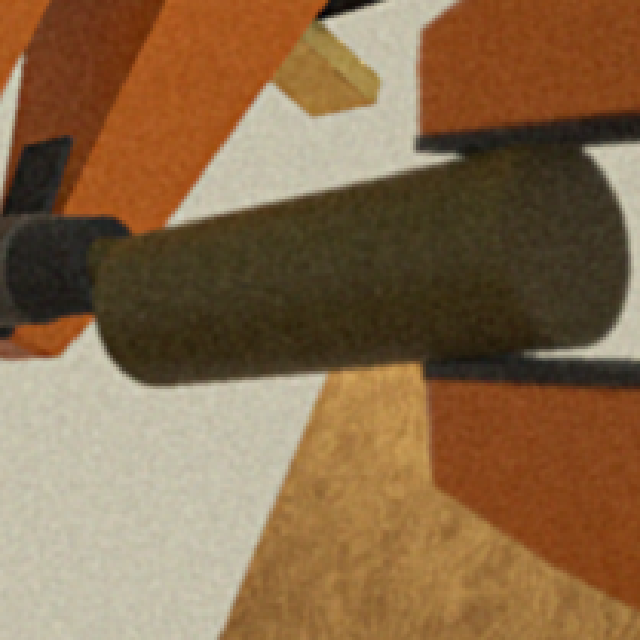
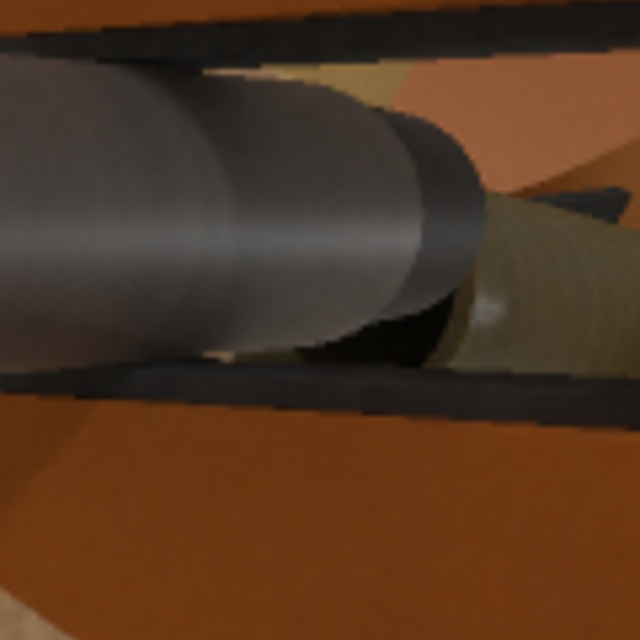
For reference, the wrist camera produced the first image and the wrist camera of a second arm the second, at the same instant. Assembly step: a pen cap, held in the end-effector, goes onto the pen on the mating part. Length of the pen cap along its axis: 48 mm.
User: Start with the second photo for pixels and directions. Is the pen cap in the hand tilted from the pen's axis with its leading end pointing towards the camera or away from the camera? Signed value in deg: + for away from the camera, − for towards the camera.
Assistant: 2
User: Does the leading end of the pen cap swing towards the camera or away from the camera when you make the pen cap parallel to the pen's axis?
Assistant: Towards
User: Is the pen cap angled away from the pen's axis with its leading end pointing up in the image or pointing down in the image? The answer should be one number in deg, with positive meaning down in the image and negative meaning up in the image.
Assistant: -6
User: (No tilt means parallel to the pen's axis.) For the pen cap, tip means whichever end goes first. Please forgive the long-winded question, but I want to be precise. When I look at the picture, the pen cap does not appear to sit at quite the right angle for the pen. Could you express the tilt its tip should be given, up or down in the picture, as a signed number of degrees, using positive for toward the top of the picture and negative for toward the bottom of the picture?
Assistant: -6°
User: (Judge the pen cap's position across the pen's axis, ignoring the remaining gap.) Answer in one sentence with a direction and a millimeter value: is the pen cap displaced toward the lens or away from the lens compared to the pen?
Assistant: It is displaced 8 mm away from the lens.
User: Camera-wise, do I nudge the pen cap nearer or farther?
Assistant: nearer
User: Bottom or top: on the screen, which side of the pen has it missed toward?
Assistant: bottom
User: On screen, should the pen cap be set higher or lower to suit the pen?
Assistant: higher
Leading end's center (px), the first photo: (153, 309)
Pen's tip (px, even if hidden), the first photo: (151, 260)
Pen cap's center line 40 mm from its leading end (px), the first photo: (481, 256)
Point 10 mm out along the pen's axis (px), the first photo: (219, 255)
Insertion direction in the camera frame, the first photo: [-0.64, 0.05, 0.77]
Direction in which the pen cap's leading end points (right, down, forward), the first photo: [-0.57, 0.13, 0.81]
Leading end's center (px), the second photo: (337, 286)
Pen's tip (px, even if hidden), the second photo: (430, 214)
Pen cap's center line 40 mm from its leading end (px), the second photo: (590, 333)
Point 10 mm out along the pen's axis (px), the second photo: (497, 214)
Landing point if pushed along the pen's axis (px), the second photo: (282, 289)
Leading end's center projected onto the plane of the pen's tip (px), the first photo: (102, 311)
